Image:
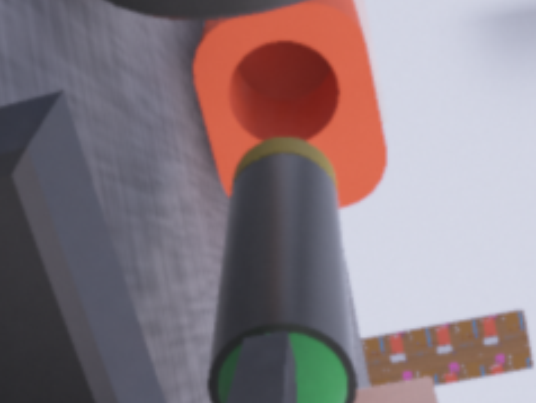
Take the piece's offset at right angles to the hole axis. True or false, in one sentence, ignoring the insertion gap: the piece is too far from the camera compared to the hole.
True, it is too far from the camera.
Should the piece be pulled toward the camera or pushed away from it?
pulled
